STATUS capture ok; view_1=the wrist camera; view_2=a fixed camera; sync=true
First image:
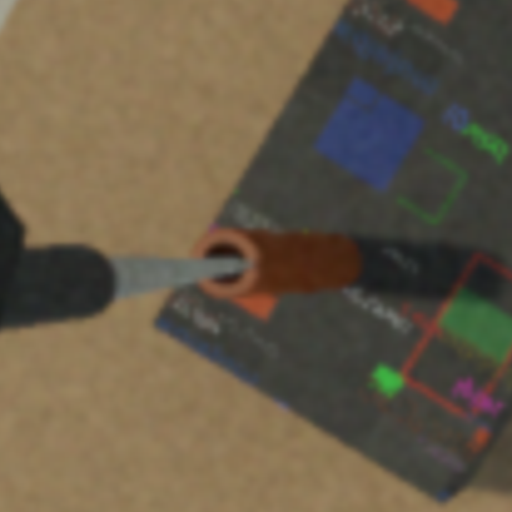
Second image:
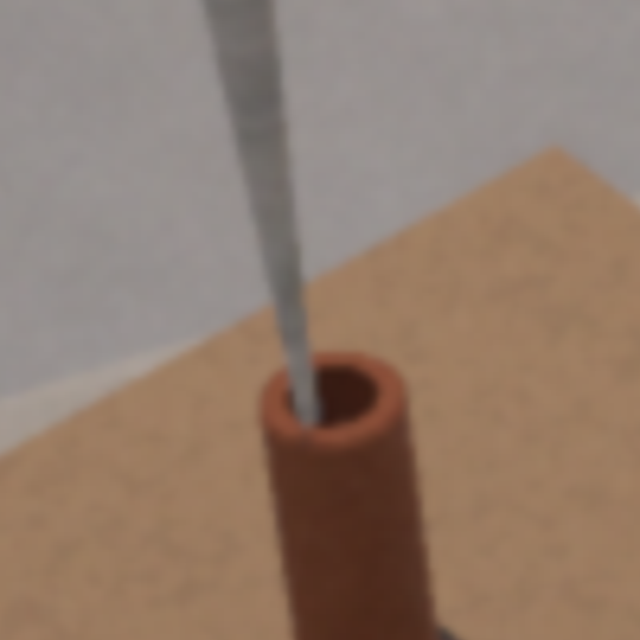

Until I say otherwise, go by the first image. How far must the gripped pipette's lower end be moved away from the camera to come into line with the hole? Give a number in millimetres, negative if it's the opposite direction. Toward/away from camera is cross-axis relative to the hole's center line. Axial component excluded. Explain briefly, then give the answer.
The first image: tip at (249, 264), hole at (224, 263)
The second image: tip at (308, 420), hole at (332, 395)
Let g be the gap along the axis, d the offset away from the first image's camera, and s the offset downward in the first image
s ≈ 0.1 mm
In the first image it looks -3.1 mm out along the axis: 0.34 g + 0.94 d = -3.1
In the second image it looks -1.3 mm out along the axis: 0.75 g + 0.6 d + 0.28 s = -1.3
Solving: g = 1.2 mm, d = -3.7 mm
Final answer: 3.7

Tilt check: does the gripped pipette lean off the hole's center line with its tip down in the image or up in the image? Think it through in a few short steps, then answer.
Tip at (249, 264)
50 mm back along its center line: (69, 282)
If it were straight, that would be at (81, 267)
The difference has a component of 15.2 px down in the image
At about 9.57 px/mm, that's 15.2 / 9.57 = 1.6 mm
Its back end leans asin(1.6 / 50) = 2° that way, so its tip points up in the image
Final answer: Up
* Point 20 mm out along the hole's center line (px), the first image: (165, 264)
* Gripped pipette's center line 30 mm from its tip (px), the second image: (244, 39)
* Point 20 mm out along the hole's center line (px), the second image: (298, 154)
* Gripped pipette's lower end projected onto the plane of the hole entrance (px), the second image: (310, 433)
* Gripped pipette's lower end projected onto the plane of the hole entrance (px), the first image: (252, 264)

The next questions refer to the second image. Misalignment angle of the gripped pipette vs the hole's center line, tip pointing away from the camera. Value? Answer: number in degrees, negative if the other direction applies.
-2

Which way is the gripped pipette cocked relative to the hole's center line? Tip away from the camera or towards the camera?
Towards
